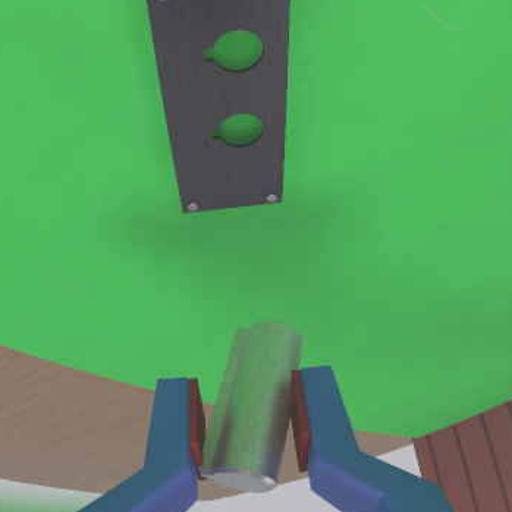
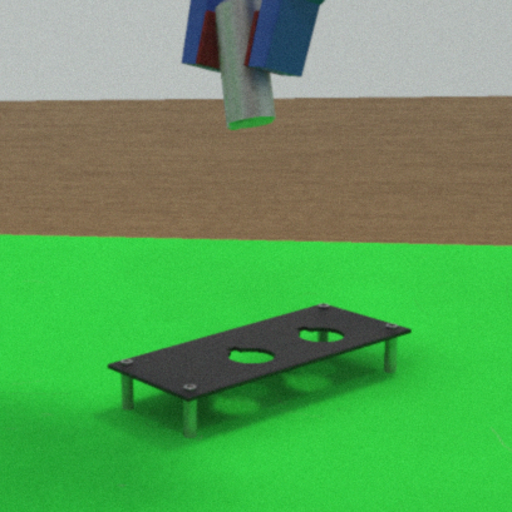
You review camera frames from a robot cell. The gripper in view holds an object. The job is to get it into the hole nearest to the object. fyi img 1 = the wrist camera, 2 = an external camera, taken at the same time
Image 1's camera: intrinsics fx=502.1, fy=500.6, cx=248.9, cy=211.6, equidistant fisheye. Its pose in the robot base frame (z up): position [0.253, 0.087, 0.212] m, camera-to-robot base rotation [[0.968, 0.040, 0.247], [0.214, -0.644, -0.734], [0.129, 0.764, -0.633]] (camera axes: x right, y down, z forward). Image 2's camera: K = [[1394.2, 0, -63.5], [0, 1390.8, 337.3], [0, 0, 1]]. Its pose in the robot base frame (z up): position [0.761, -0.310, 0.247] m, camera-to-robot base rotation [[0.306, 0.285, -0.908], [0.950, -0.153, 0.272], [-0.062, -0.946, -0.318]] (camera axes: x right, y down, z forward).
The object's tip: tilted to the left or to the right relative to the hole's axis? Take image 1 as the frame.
Right
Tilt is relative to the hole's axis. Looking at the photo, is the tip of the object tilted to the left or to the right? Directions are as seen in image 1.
To the right.
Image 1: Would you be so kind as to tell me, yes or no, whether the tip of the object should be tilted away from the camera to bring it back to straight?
No
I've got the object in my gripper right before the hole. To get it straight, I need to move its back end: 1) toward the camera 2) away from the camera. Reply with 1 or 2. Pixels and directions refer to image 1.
2
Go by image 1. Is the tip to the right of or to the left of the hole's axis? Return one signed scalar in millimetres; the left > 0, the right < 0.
1.0
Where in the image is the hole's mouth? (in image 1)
[241, 131]
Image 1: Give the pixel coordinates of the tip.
[274, 335]
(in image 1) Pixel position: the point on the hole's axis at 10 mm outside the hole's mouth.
[244, 147]
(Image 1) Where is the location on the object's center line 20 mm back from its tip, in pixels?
[262, 394]
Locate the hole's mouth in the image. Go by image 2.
[251, 355]
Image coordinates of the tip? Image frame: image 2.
[252, 124]
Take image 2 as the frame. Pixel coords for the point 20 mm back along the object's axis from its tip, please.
[246, 71]
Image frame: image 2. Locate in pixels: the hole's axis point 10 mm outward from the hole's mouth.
[251, 331]
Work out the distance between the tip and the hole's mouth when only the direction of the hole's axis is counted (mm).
92.2
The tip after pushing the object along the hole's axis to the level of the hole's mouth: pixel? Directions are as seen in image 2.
[250, 354]
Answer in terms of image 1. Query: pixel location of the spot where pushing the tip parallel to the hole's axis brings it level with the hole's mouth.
[238, 130]
